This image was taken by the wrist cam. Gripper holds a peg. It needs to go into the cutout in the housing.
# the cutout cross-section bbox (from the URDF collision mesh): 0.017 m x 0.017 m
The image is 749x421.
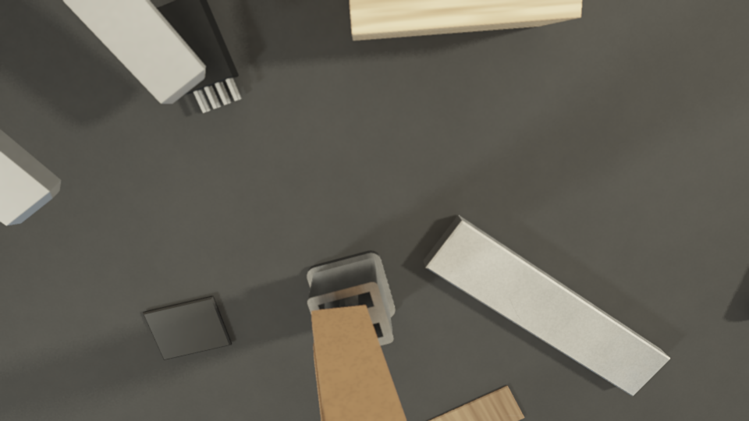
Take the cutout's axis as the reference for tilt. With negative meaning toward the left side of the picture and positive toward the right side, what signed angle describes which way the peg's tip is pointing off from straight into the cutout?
-9°

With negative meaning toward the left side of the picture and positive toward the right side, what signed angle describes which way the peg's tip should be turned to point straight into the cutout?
+9°

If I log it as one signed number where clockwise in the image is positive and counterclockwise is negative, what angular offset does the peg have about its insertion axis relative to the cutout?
15°

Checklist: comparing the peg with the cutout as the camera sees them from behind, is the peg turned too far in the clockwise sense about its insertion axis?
Yes

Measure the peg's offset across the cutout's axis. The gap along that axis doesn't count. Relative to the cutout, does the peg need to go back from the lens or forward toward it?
Forward toward the lens, 1.4 mm.

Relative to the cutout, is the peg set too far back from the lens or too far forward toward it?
Too far back from the lens, 1.4 mm.

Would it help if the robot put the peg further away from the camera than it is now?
No

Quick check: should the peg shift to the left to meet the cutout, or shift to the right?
It should shift to the right.

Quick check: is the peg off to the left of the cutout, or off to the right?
It's off to the left.
